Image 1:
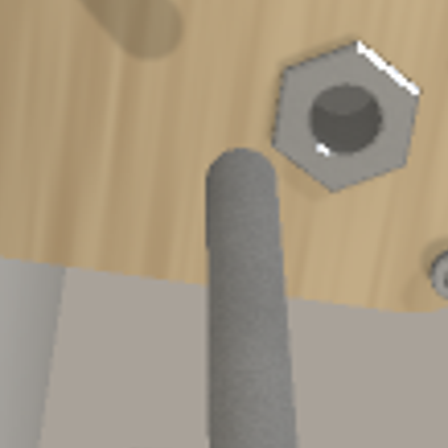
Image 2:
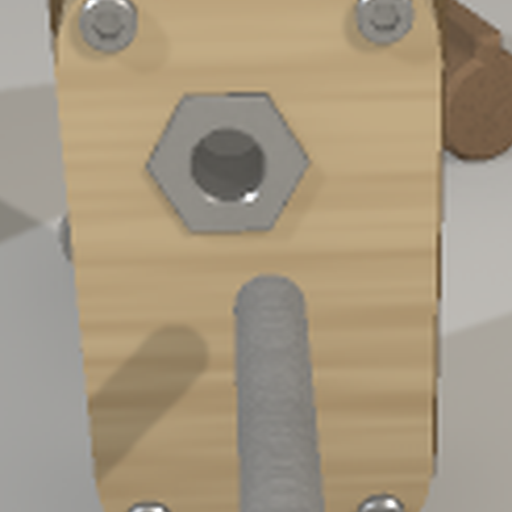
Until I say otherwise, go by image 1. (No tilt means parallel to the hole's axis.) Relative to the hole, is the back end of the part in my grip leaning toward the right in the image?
Yes
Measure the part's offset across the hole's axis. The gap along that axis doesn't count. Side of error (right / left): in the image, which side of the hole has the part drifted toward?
Left
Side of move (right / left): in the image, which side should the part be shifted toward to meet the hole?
Right
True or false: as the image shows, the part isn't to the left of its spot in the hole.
False
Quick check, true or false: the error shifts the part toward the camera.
False
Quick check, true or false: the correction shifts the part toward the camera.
True
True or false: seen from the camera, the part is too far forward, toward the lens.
False
